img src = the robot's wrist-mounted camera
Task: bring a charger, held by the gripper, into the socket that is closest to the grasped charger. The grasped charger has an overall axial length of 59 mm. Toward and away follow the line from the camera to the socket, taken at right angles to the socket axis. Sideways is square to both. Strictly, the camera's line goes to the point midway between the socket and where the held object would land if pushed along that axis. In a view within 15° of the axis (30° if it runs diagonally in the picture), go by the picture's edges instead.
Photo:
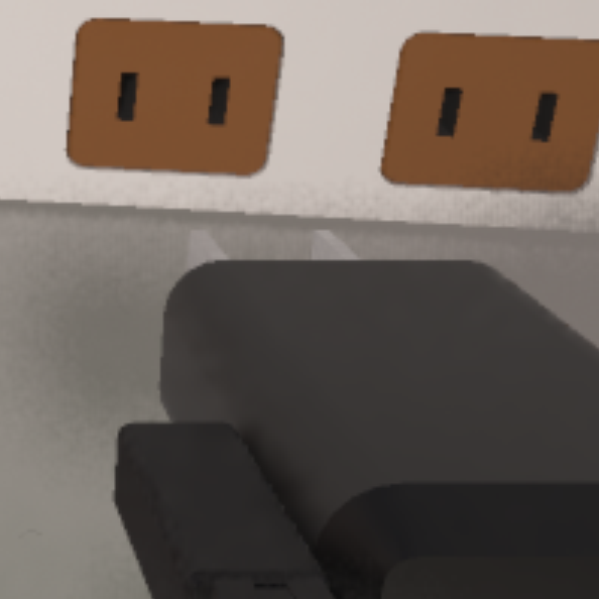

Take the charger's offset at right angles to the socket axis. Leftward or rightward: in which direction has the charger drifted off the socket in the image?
Rightward
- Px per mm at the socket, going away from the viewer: 6.6
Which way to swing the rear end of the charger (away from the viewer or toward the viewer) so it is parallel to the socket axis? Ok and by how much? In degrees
2° away
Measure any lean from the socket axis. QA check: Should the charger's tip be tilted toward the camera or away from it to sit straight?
The tip should be tilted 2° toward the camera.
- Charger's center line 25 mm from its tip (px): (352, 369)
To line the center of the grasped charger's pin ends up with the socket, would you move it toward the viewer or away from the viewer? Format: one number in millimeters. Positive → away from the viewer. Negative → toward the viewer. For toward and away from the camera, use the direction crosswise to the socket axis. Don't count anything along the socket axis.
+1.9
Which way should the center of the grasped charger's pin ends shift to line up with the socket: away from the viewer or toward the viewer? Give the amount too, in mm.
1.9 mm away
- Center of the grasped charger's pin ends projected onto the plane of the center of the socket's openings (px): (173, 85)
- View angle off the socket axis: 23°
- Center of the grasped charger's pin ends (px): (255, 256)
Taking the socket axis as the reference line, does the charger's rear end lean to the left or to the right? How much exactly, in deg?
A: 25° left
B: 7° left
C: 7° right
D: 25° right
C
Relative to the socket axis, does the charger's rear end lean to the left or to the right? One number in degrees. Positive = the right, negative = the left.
+7
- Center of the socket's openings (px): (173, 99)
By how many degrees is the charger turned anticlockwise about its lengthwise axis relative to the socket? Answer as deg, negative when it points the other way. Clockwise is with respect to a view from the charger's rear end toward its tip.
+1
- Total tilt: 8°
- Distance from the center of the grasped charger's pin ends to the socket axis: 2.1 mm
